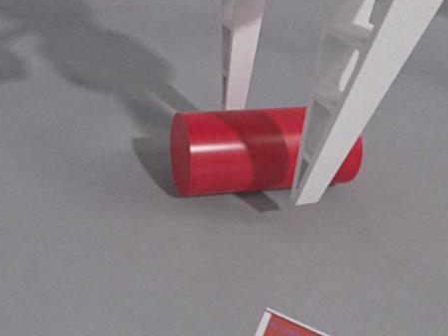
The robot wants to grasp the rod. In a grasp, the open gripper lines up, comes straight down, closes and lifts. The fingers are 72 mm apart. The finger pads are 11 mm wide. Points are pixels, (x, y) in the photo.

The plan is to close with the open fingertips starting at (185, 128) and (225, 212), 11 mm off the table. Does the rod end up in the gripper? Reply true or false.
true
